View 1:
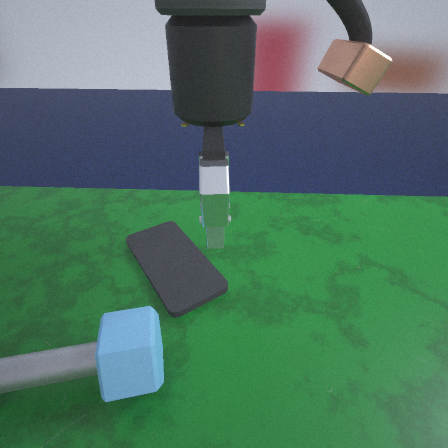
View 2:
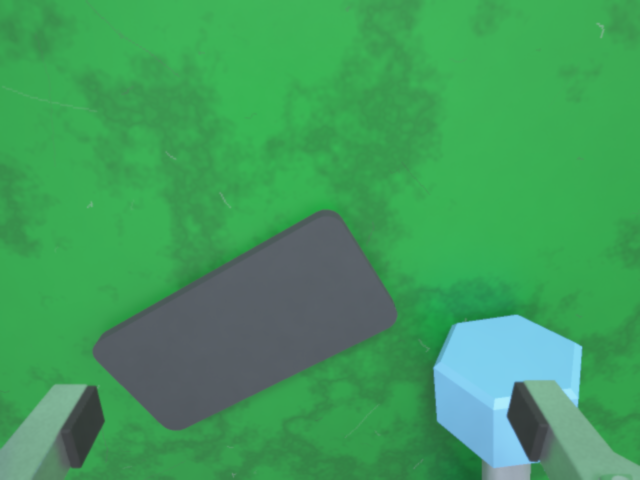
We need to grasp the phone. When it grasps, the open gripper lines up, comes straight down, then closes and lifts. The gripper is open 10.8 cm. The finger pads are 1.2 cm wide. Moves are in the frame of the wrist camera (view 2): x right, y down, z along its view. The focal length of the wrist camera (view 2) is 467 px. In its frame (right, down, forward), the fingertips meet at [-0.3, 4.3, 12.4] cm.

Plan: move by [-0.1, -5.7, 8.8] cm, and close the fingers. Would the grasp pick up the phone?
No

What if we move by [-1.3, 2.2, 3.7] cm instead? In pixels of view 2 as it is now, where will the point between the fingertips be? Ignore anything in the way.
[272, 428]

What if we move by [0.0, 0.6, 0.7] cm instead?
[308, 412]

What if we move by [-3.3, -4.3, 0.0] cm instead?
[183, 238]

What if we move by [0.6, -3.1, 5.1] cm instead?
[326, 270]
